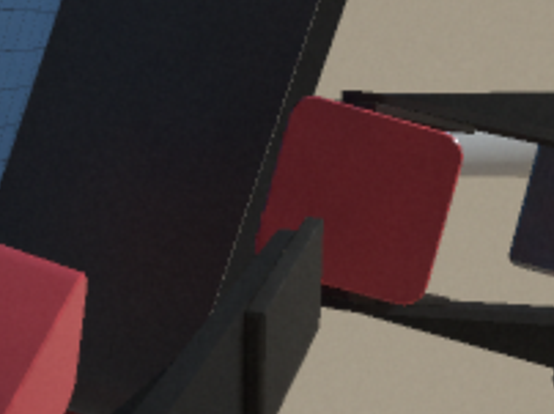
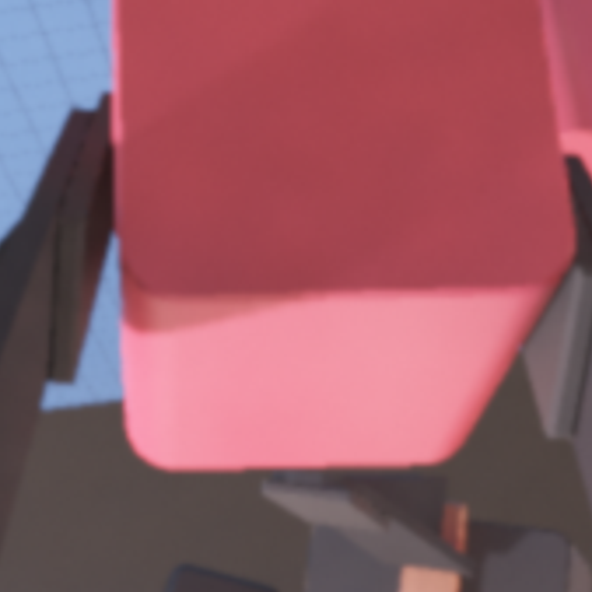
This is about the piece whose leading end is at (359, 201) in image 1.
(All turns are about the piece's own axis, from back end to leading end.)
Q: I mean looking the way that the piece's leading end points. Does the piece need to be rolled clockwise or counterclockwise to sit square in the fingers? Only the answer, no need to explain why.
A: clockwise
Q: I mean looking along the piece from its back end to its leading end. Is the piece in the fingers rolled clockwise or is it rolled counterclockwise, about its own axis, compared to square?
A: counterclockwise
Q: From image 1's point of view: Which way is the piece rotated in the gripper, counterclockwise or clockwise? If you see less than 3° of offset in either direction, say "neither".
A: clockwise
